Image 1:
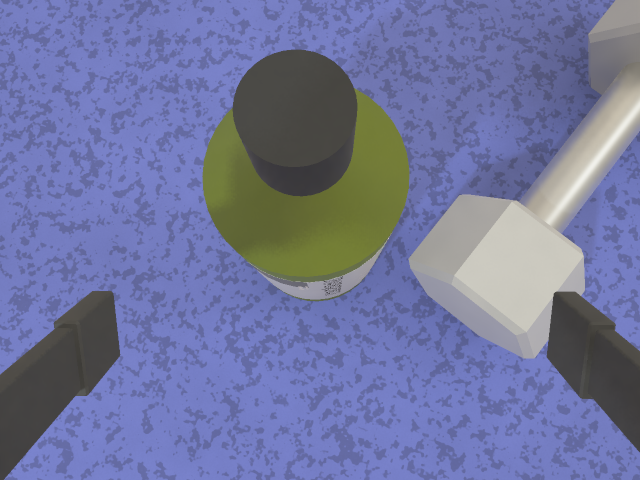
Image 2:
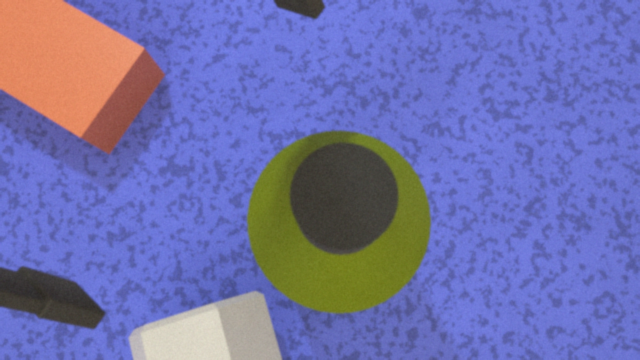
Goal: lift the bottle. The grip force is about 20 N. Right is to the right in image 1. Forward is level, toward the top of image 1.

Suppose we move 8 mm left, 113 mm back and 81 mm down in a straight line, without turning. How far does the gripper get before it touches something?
All the way
